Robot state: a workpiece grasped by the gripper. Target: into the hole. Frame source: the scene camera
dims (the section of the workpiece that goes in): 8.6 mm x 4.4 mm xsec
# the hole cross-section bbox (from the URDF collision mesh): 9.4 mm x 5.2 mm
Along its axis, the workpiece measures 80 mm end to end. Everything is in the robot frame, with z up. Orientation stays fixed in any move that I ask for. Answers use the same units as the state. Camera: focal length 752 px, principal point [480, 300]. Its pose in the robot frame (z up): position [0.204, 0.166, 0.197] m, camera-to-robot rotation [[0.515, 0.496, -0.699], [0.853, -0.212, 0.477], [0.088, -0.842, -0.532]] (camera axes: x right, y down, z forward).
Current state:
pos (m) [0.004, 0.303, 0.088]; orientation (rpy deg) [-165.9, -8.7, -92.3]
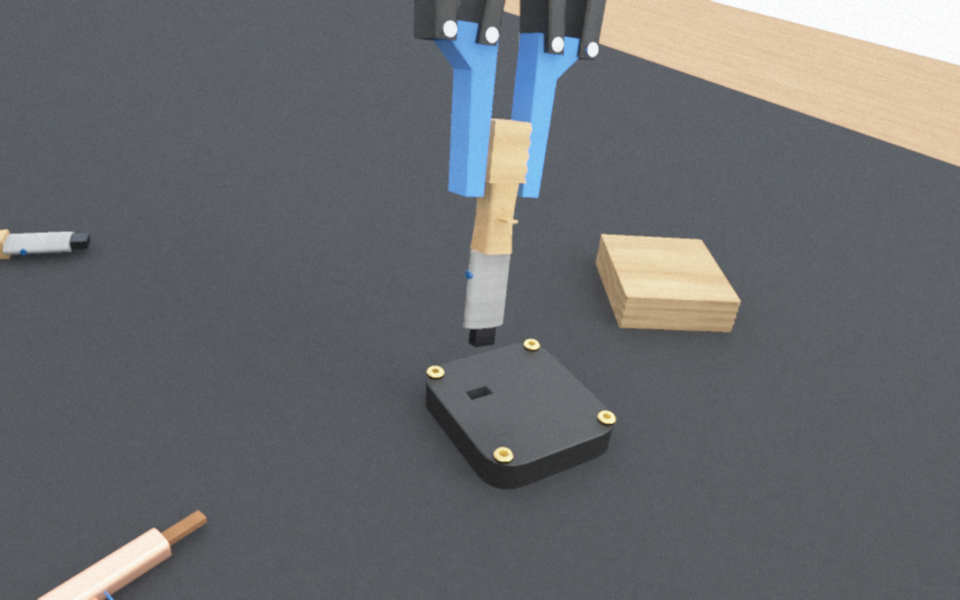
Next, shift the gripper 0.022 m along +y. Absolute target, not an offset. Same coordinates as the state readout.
[0.004, 0.325, 0.088]
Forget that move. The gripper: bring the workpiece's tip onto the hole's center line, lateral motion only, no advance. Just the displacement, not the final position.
[-0.001, 0.002, 0.000]
